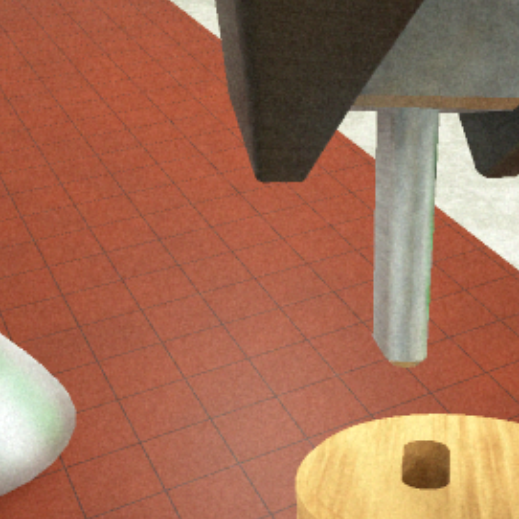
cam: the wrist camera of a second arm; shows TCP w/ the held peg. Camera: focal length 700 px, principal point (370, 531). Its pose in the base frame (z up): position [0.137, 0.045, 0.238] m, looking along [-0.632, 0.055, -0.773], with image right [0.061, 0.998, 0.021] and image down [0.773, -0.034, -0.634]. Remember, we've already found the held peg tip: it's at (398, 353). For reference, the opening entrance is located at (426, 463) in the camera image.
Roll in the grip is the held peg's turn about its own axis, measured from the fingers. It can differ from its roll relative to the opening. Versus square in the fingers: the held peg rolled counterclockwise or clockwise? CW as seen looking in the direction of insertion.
clockwise
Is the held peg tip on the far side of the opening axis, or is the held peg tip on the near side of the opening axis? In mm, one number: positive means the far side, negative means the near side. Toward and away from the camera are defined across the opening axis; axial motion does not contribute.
4
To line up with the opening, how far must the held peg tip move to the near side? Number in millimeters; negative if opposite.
4
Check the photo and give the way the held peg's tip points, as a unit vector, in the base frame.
[0.36, -0.02, -0.93]
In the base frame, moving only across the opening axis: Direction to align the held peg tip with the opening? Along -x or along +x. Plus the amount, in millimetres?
4 mm +x
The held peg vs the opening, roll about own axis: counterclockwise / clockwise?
counterclockwise
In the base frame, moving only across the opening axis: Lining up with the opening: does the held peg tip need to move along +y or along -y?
+y
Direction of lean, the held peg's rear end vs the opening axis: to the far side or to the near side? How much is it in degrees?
1° to the far side
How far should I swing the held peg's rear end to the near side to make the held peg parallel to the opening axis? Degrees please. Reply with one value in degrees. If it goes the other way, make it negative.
1
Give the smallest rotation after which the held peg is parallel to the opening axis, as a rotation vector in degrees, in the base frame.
[0, 1, 0]
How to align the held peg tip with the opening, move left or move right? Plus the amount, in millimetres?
5 mm right
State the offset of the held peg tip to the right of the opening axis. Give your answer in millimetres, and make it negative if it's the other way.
-5
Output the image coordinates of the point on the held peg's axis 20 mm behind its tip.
(403, 186)
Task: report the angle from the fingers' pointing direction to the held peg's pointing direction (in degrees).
55
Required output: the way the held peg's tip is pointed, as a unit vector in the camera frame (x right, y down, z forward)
[-0.01, 0.87, 0.50]
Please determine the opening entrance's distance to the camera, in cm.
9.7 cm
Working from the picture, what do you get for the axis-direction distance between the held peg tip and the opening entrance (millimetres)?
14
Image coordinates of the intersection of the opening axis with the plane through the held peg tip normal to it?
(432, 363)
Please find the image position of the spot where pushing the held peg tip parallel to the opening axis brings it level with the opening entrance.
(394, 449)
